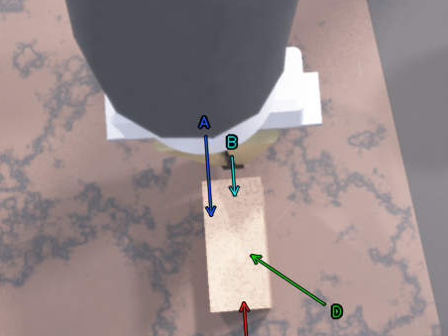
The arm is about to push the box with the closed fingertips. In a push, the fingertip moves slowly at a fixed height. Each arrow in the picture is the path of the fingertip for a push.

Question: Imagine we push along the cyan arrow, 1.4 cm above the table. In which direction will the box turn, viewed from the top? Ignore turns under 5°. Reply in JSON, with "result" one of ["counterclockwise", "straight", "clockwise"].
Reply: {"result": "straight"}
